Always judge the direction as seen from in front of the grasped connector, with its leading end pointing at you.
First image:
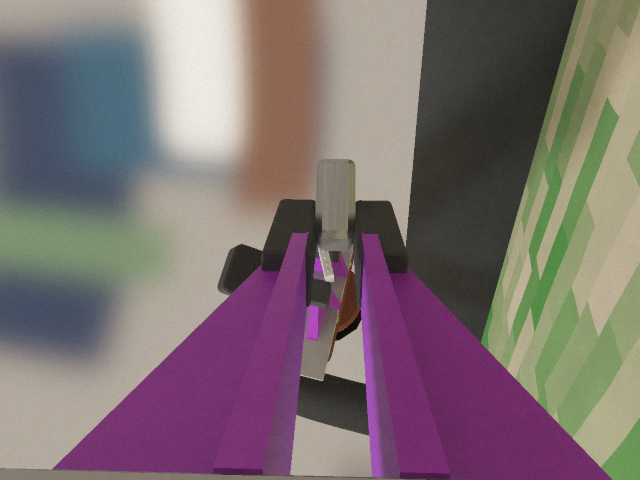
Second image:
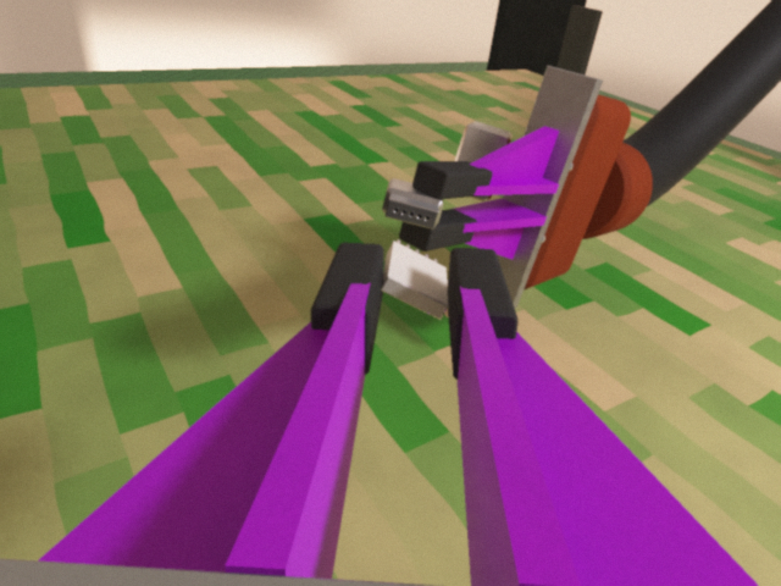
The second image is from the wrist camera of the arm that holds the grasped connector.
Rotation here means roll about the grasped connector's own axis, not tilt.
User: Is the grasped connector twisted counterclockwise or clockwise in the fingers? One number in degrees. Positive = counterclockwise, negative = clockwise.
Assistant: 25.9

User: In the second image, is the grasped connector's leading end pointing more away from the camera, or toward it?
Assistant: away

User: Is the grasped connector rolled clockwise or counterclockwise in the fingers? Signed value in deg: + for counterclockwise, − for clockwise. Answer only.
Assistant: 25.9
